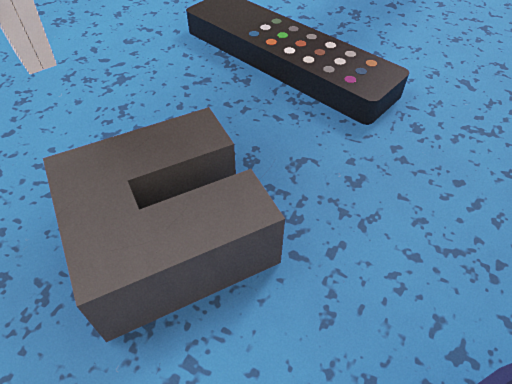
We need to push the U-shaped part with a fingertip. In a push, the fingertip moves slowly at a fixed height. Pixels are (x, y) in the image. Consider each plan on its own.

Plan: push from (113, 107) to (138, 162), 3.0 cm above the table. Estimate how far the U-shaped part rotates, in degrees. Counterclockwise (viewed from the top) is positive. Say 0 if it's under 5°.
0

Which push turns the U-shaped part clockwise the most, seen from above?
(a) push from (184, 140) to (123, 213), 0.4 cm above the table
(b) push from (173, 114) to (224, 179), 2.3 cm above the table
(b)

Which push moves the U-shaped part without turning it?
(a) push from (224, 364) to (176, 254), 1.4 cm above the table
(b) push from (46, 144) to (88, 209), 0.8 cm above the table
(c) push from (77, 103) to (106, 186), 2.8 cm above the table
(a)
